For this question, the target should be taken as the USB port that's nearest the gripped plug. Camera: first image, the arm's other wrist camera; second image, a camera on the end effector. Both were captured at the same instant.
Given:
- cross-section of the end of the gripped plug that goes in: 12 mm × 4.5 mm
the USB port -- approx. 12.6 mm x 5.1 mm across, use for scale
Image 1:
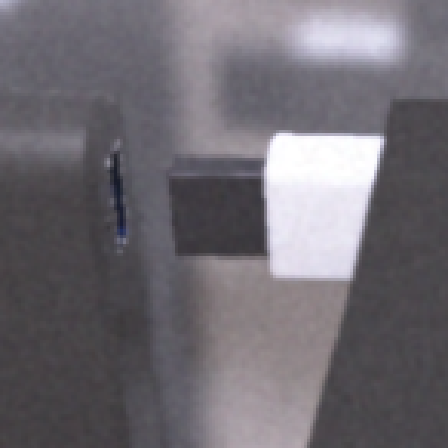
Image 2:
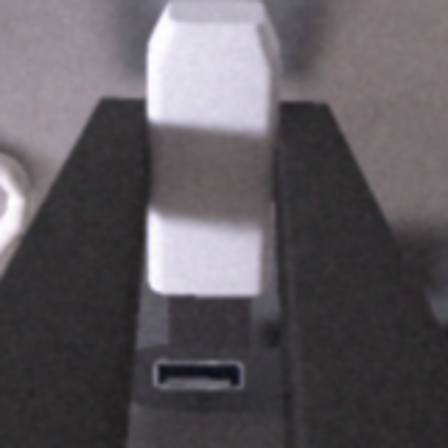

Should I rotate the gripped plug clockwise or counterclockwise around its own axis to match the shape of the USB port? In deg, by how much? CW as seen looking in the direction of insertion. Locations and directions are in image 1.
0 deg
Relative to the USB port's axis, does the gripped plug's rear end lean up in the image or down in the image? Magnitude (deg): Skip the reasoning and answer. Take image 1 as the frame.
1 deg up
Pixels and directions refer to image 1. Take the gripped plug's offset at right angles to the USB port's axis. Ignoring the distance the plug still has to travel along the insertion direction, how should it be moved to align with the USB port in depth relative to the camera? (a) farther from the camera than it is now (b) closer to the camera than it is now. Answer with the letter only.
b
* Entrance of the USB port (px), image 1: [118, 197]
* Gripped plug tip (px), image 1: [174, 206]
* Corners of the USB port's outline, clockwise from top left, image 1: [117, 141], [127, 230], [118, 252], [108, 163]
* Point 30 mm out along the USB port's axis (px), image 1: [364, 207]
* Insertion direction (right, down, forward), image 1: [-1.00, -0.04, 0.02]
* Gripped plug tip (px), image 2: [208, 338]
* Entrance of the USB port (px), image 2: [198, 374]
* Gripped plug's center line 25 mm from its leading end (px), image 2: [211, 200]
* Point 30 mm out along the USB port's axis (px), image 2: [202, 214]
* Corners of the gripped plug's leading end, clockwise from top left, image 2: [168, 328], [248, 329], [249, 349], [167, 348]
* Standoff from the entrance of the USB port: 6.6 mm
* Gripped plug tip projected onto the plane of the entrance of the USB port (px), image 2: [207, 371]
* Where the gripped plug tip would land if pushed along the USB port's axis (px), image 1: [120, 203]
